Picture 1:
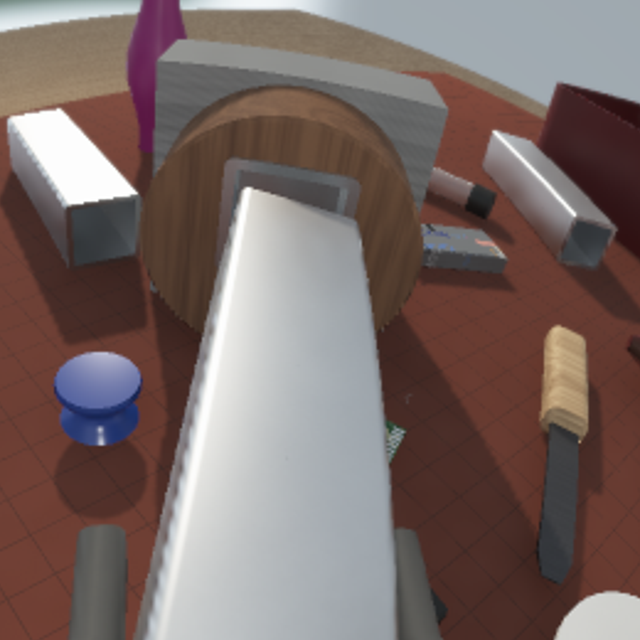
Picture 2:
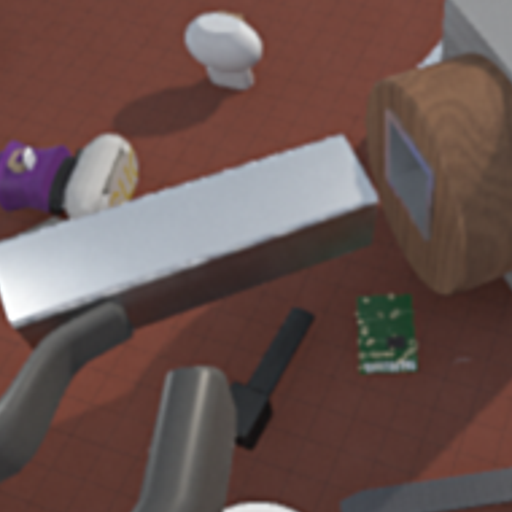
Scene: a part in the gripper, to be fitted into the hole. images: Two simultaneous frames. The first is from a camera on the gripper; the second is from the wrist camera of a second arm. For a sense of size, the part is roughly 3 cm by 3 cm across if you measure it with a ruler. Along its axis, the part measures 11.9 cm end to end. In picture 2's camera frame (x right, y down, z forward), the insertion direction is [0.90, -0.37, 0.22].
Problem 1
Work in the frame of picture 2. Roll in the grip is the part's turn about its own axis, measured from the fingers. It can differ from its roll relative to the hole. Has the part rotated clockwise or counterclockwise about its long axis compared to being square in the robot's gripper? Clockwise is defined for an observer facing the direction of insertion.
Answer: Clockwise
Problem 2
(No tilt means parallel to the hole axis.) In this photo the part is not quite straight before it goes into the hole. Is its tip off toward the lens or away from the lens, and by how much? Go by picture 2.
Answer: Away from the lens, 2°
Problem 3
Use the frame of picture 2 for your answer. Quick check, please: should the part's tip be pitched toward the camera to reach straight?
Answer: Yes
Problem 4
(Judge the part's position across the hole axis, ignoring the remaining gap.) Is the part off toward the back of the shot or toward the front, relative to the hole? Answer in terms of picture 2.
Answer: Toward the front
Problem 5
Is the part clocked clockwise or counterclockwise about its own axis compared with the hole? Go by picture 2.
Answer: Clockwise
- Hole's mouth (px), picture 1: (284, 226)
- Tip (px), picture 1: (285, 254)
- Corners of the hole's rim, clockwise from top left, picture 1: (236, 169), (348, 188), (328, 280), (225, 262)
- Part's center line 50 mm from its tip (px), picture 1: (277, 373)
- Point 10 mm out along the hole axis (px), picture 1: (282, 242)
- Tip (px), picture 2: (356, 191)
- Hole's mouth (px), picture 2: (407, 177)
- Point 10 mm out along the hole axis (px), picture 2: (382, 185)
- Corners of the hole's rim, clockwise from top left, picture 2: (389, 118), (428, 175), (424, 233), (389, 178)
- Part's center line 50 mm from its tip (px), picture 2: (224, 236)
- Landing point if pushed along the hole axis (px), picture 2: (408, 173)
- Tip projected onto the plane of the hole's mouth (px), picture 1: (288, 219)
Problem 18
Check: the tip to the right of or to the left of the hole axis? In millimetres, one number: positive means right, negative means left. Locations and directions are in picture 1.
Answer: 0.9
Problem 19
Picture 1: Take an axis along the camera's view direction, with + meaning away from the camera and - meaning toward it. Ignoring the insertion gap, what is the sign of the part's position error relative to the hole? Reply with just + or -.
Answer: -
